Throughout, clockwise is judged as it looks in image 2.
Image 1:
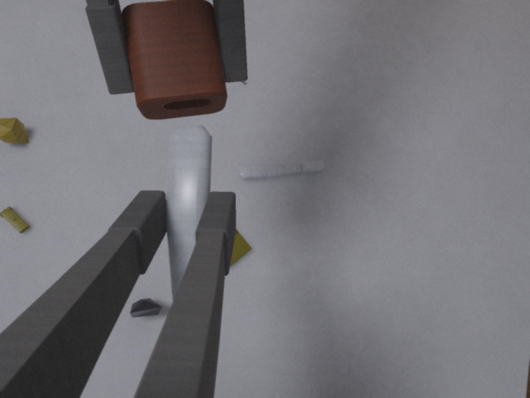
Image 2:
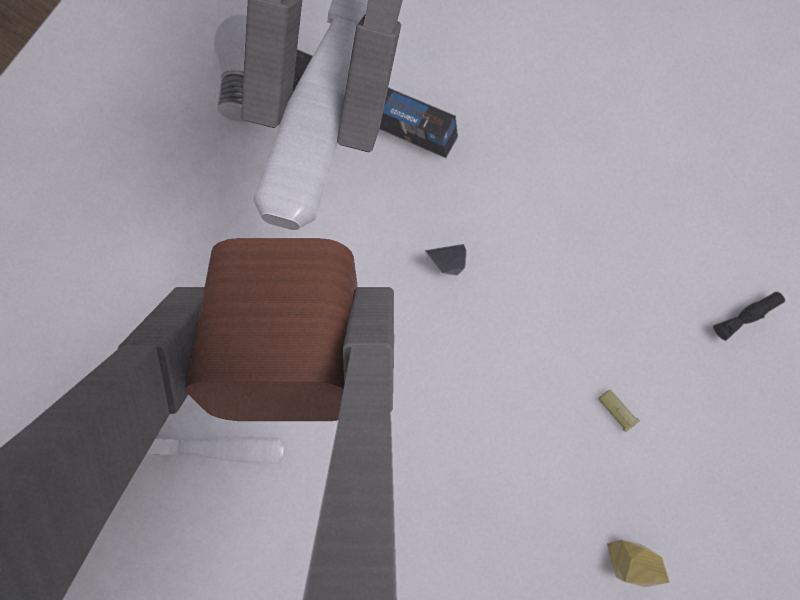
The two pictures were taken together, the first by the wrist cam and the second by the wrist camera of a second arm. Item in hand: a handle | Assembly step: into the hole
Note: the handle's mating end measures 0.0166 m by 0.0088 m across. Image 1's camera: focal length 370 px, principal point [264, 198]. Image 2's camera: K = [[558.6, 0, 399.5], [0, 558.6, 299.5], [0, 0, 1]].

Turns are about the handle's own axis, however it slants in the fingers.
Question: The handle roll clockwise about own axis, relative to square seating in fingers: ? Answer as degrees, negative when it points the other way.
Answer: 3
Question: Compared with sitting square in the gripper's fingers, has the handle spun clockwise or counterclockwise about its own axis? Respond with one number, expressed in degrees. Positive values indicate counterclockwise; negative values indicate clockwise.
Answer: -3
